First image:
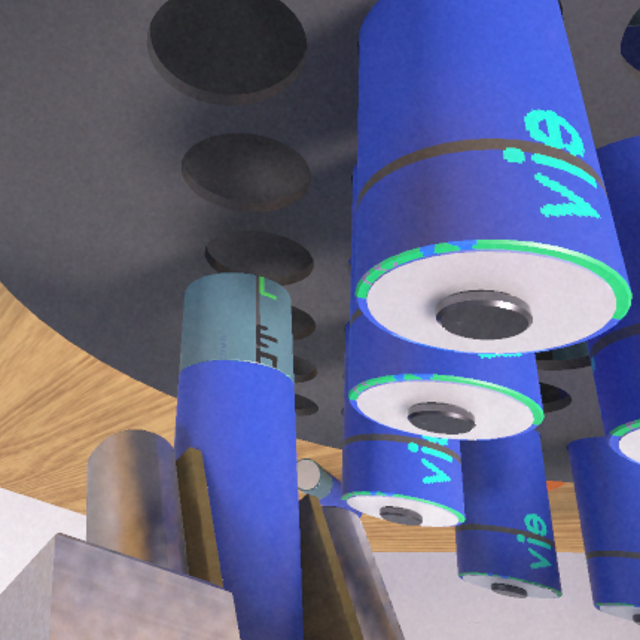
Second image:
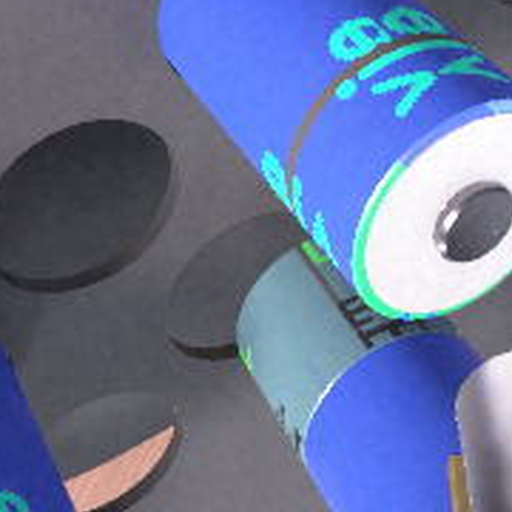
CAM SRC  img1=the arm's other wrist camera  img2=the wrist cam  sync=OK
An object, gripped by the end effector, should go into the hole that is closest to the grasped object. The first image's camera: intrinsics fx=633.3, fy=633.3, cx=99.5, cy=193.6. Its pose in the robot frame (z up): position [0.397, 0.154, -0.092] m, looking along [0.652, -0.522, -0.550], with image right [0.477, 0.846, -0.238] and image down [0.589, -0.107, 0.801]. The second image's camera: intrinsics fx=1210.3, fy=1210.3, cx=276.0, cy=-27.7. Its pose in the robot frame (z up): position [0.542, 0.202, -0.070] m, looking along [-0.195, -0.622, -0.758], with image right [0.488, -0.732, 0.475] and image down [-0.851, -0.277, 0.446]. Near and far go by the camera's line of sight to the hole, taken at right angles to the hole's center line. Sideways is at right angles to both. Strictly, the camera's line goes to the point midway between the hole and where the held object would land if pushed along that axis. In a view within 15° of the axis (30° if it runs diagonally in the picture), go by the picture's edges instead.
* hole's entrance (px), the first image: [257, 260]
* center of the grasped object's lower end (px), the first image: [236, 296]
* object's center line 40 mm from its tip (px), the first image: [232, 551]
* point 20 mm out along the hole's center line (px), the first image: [245, 368]
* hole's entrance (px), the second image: [249, 287]
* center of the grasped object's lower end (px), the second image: [319, 306]
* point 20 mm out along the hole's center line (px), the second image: [351, 431]
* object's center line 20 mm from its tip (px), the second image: [421, 450]
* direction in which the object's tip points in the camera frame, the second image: [-0.41, -0.40, 0.82]
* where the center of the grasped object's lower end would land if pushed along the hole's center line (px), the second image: [292, 270]
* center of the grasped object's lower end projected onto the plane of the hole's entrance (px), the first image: [240, 269]
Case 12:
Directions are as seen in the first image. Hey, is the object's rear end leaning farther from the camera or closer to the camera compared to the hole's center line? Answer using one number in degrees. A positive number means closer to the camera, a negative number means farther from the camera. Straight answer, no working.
+1
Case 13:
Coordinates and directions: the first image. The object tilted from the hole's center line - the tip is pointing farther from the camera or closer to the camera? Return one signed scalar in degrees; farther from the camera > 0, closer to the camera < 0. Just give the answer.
+1
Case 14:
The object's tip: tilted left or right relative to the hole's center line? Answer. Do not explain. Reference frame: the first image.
left
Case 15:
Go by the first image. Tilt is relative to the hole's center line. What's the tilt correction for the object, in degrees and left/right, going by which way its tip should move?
6° right
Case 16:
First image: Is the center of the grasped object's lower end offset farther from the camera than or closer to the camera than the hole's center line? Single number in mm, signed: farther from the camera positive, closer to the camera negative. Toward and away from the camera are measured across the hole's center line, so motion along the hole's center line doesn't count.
+4.2
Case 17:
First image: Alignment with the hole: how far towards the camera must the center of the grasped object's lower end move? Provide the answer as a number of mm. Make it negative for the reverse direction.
+4.2
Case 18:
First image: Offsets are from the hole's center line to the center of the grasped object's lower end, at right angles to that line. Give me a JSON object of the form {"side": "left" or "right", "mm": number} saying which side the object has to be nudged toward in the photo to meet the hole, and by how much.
{"side": "right", "mm": 2.8}
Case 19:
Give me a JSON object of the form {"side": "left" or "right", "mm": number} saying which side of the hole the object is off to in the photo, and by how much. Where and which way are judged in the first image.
{"side": "left", "mm": 2.8}
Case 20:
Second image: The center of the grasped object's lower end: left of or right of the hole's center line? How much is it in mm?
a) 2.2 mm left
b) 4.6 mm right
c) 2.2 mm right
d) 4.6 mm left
b
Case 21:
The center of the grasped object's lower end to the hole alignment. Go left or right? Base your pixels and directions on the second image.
left
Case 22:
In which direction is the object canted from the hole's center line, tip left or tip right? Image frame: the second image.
right
